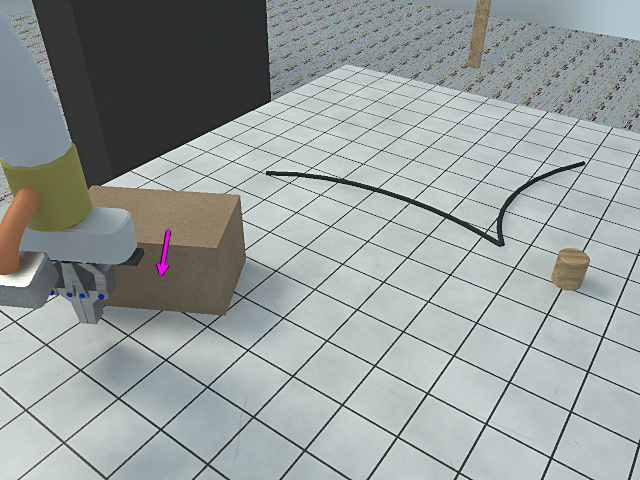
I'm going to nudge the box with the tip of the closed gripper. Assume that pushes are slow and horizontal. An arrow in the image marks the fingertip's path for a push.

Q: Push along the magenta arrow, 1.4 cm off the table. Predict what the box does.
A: It slides along with almost no turn.
